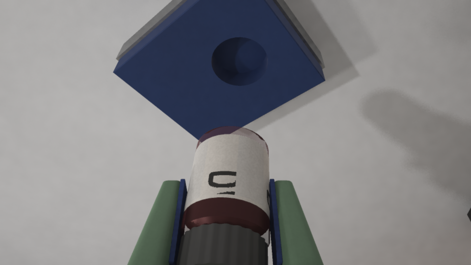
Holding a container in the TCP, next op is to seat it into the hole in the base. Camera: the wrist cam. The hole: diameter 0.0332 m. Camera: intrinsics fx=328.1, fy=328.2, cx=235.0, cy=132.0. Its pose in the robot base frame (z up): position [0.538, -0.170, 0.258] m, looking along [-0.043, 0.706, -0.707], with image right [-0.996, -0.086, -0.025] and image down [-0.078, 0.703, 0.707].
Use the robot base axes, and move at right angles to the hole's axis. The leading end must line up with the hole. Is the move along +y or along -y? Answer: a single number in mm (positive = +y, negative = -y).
+4.2
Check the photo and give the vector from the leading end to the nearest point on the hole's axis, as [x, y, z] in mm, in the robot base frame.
[-2.1, 4.2, 0.0]
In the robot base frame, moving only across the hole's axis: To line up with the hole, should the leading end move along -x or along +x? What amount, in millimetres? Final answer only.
-x, 2.1 mm
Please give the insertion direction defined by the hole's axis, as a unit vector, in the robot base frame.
[0.00, 0.00, -1.00]
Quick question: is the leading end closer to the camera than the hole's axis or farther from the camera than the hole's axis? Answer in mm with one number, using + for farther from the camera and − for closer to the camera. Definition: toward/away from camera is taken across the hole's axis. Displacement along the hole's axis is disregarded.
-4.3
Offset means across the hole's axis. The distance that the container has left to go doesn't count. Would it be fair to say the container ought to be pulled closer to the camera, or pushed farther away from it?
pushed
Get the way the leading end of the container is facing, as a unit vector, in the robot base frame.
[-0.04, 0.00, -1.00]
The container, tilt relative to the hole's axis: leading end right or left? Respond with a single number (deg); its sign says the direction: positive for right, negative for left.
+2.0
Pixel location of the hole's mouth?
[239, 62]
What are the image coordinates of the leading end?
[232, 148]
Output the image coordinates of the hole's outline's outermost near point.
[240, 37]
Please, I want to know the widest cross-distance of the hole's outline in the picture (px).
56 px
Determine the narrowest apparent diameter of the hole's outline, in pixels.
48 px
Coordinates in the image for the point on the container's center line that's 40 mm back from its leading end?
[225, 236]
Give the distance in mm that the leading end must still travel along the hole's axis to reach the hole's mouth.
71.5 mm
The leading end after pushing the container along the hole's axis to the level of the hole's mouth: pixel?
[236, 56]
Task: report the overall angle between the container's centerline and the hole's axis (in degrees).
2.0 deg
